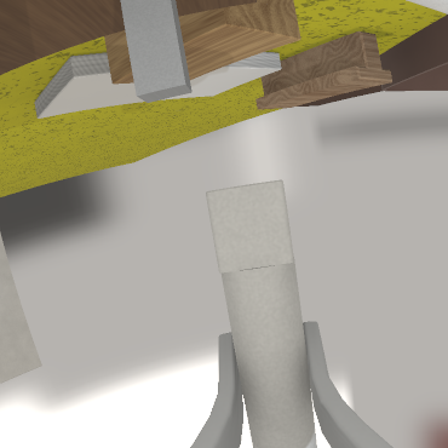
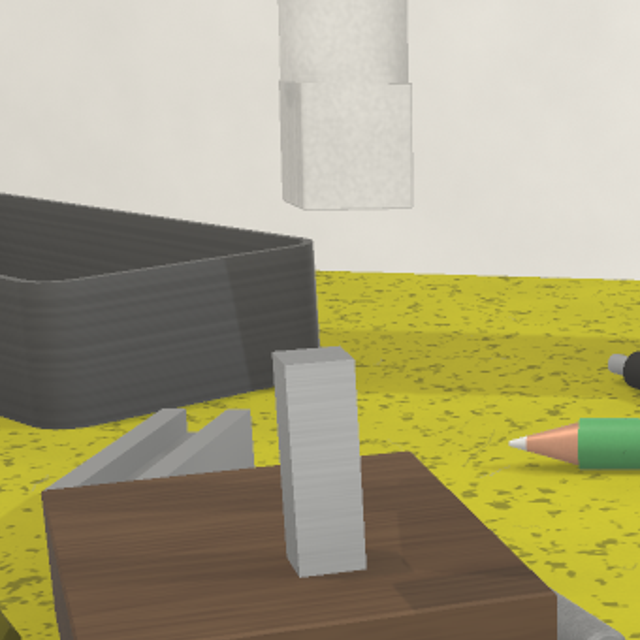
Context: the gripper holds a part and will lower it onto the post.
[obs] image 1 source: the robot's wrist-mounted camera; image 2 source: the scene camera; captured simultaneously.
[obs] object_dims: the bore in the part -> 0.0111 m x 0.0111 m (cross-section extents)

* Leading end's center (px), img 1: (245, 185)
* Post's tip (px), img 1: (165, 94)

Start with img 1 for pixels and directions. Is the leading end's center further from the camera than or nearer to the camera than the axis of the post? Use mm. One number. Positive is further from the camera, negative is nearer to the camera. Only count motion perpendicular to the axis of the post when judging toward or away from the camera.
-4.7

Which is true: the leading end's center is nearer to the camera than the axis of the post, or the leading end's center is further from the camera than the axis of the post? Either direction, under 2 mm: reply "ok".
Nearer
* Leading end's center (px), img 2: (346, 204)

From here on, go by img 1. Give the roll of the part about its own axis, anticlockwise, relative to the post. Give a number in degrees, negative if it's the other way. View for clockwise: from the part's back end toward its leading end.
1

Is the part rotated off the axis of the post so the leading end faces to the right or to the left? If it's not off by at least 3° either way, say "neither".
neither
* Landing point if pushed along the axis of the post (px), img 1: (226, 78)
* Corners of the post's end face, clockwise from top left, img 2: (271, 351), (339, 345), (354, 359), (284, 365)
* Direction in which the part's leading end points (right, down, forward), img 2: [-0.01, 0.96, 0.28]
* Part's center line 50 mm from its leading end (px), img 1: (278, 402)

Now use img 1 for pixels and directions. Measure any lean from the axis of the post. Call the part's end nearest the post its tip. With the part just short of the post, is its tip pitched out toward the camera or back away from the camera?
Back away from the camera
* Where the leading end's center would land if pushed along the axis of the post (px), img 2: (356, 371)
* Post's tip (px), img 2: (312, 355)

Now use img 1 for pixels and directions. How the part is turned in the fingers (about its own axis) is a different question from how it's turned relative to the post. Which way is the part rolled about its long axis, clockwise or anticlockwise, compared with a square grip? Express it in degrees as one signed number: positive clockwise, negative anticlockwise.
0
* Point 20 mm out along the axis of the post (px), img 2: (303, 218)
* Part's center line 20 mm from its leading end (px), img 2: (343, 53)
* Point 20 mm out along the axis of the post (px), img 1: (182, 182)

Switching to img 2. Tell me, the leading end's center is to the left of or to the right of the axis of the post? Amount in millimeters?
Right, 6.1 mm

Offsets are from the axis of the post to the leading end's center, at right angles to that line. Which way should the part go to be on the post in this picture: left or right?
left
